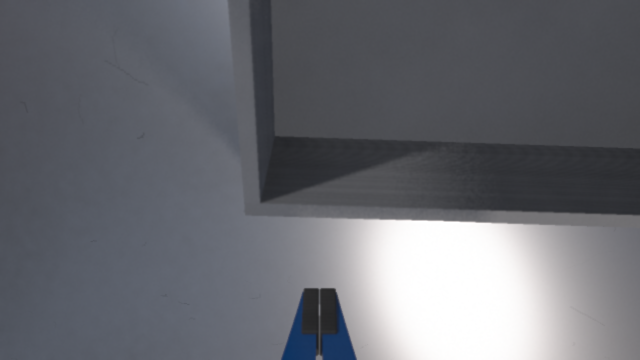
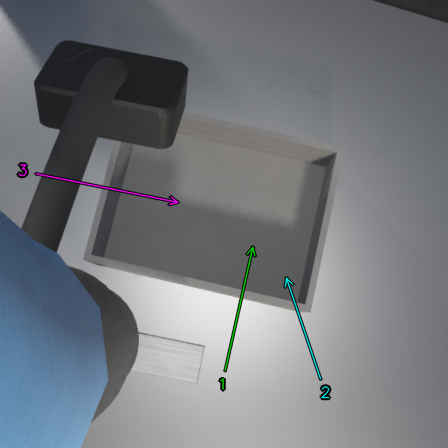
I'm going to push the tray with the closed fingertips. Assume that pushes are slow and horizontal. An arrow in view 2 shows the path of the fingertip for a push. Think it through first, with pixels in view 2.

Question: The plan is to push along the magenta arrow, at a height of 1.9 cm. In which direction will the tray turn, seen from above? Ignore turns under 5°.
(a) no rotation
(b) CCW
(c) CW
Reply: Center of mass: [215, 210]
Path: [35, 173] to [177, 202]
Looking along the push, its line passes 0.1 cm right of the center of mass.
That leaves almost no lever to turn it.
Answer: a
